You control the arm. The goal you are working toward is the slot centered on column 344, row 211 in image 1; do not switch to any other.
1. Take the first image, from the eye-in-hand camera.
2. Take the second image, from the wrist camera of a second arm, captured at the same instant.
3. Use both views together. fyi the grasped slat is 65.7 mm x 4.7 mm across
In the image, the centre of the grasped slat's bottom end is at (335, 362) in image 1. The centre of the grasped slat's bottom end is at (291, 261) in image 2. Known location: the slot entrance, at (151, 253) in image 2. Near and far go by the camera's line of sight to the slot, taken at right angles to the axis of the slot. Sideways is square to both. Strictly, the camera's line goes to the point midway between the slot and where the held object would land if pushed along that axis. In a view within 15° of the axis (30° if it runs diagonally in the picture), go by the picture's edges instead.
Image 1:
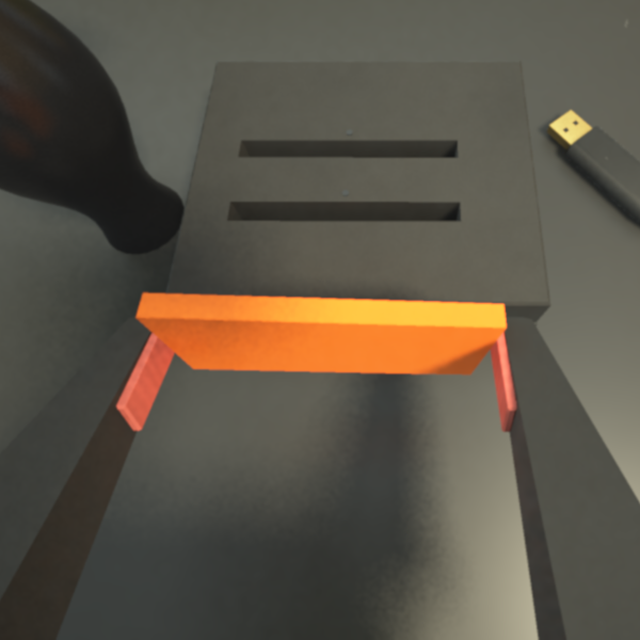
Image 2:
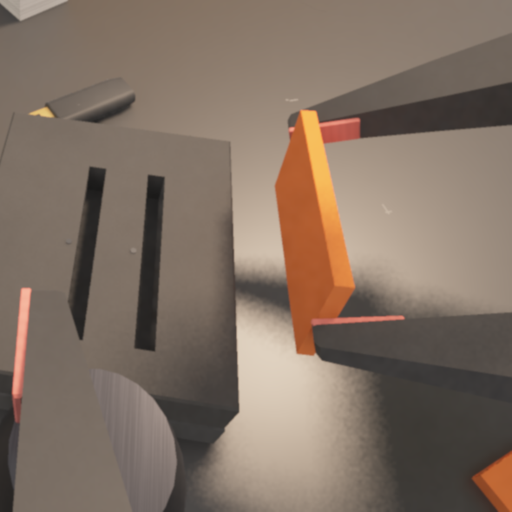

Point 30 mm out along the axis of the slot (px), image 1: (329, 152)
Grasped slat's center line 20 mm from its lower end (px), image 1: (331, 336)
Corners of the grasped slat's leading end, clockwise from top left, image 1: (198, 349), (469, 355), (470, 375), (193, 369)
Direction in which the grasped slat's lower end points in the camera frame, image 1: [-0.08, 0.50, 0.86]
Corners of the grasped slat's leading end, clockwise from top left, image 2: (274, 186), (287, 187), (313, 356), (296, 354)
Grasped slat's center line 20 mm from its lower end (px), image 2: (308, 221)
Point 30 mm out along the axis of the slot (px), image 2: (167, 200)
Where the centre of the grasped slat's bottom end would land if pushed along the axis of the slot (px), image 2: (285, 270)
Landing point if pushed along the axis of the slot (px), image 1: (338, 366)
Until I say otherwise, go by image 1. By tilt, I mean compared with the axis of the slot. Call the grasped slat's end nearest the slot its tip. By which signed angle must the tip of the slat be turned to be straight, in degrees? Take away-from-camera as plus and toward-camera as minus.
+3°
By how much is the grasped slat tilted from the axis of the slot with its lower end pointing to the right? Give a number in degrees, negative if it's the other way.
-6
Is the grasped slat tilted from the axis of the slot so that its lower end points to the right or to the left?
Left
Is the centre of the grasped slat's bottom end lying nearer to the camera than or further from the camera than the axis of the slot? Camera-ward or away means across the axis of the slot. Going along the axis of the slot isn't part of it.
Nearer
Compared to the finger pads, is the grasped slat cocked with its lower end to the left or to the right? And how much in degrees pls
5° left
